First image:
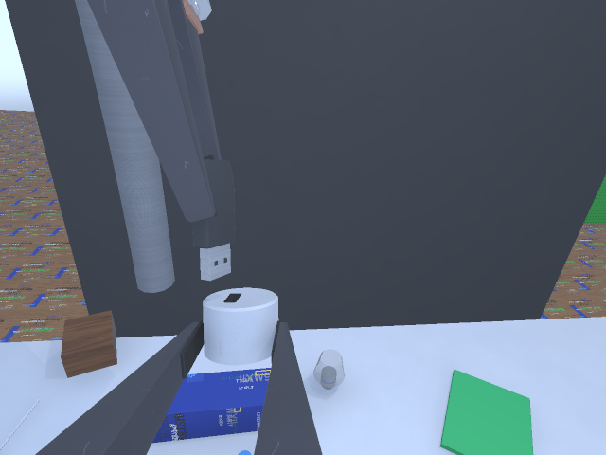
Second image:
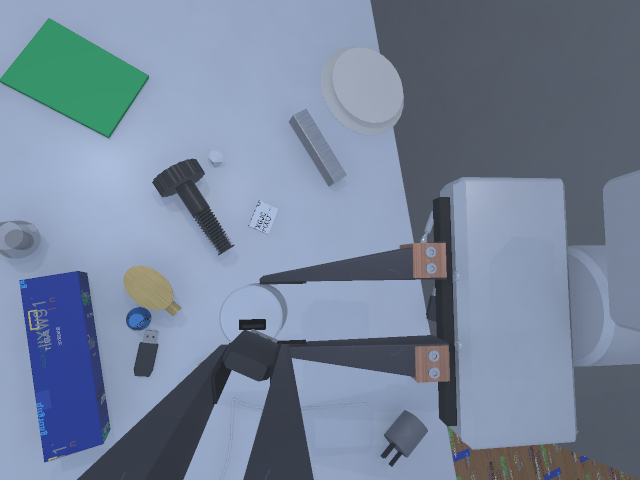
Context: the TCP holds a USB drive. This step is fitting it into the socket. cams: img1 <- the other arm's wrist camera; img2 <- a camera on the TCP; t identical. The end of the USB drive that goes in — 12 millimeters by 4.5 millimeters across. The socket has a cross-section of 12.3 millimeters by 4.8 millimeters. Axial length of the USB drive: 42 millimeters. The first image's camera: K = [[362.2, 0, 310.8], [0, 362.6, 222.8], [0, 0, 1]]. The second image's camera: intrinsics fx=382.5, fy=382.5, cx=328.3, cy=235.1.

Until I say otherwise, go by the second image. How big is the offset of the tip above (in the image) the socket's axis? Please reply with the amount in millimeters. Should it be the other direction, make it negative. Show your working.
Tip at (263, 339), socket at (252, 324)
Gap along the axis ≈ 10.2 mm
Pushed straight in, it lands at (267, 334)
Its miss has a component of 9.9 px down in the image
Scale that way ≈ 2.23 px/mm
Offset = 9.9 / 2.23 = 4.4 mm
Answer: -4.4

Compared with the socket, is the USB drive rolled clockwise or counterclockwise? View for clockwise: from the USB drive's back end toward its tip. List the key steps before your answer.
Across its tip, its midline runs from (250, 333) to (275, 344)
Matched to the socket, that would run from (248, 339) to (277, 338)
So it's rolled about 24° clockwise
Answer: Clockwise

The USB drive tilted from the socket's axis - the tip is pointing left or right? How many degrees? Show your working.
Tip at (263, 339)
30 mm back along its center line: (251, 356)
If it were straight, that would be at (248, 357)
The difference has a component of 3.7 px right
At about 2.86 px/mm, that's 3.7 / 2.86 = 1.3 mm
Its back end leans asin(1.3 / 30) = 2° that way, so its tip points left
Answer: Left, 2°

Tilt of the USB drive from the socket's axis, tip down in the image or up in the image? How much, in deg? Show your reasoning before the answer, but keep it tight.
Tip at (263, 339)
30 mm back along its center line: (251, 356)
If it were straight, that would be at (248, 357)
The difference has a component of 0.3 px up in the image
At about 2.91 px/mm, that's 0.3 / 2.91 = 0.1 mm
Its back end leans asin(0.1 / 30) = 0° that way
Answer: 0°

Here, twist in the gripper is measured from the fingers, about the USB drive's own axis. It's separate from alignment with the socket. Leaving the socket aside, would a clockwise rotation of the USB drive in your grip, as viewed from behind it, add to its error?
Yes

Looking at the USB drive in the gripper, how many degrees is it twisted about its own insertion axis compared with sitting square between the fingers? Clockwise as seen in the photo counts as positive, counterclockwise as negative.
24°

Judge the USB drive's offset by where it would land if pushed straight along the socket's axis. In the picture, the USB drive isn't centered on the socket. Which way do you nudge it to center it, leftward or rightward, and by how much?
Leftward, 6.7 mm

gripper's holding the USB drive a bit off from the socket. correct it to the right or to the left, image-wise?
to the left
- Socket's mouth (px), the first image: (232, 297)
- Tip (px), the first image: (216, 276)
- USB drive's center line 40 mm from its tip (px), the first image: (212, 166)
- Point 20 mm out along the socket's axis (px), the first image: (231, 247)
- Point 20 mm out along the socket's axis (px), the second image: (242, 333)
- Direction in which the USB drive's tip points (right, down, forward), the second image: [-0.04, 0.07, 1.00]
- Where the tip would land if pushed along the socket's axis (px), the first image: (217, 303)

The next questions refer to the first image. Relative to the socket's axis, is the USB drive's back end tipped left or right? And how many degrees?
0°
